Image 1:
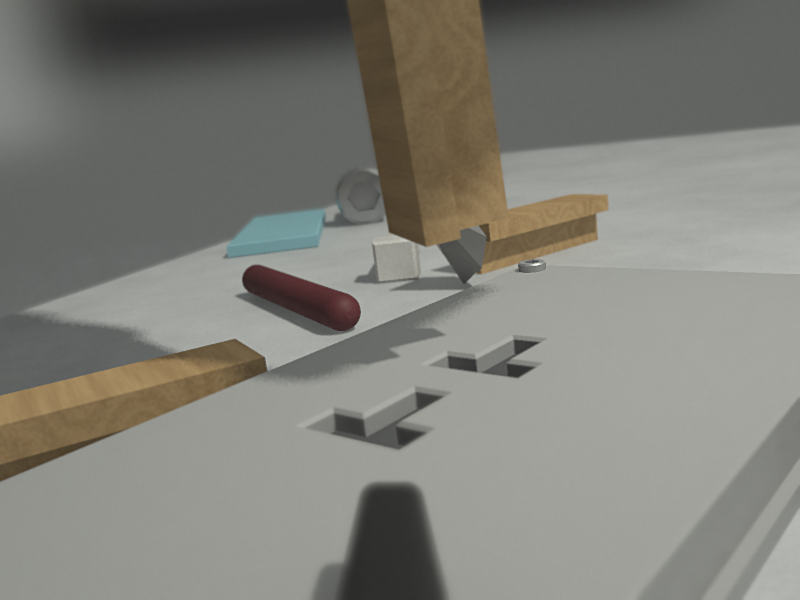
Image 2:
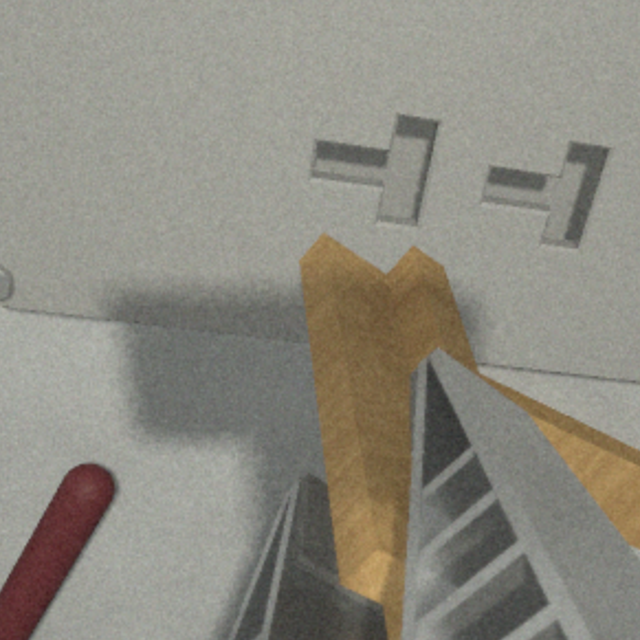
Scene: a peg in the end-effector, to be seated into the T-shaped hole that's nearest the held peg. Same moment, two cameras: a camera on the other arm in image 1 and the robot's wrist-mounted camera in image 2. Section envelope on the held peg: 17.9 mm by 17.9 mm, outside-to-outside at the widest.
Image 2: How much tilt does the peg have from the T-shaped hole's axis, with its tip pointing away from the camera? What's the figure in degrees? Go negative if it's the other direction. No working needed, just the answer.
-1

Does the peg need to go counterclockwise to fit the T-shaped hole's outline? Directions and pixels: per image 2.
Yes

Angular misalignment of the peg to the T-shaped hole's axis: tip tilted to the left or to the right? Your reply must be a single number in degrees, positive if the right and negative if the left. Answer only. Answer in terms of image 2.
-4

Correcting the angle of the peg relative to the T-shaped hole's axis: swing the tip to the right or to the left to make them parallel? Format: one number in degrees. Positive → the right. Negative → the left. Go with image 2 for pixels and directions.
+4

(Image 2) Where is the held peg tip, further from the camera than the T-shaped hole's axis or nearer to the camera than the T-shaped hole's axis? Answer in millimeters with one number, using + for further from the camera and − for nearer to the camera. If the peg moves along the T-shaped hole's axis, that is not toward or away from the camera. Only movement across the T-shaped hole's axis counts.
+7

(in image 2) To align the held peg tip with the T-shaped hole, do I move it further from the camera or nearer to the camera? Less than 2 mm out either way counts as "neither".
Nearer
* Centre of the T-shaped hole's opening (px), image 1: (499, 352)
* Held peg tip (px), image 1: (454, 227)
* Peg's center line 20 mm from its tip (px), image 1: (436, 108)
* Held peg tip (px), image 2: (359, 278)
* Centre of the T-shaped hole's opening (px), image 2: (371, 169)
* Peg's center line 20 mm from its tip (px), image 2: (375, 356)
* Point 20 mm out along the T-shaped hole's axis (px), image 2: (378, 228)
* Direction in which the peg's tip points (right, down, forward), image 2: [-0.15, -0.61, 0.77]
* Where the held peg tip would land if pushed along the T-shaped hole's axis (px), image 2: (354, 212)
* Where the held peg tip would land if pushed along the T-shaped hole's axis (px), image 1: (467, 345)

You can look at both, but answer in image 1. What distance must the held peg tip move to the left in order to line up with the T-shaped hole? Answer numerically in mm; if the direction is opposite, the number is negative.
-5
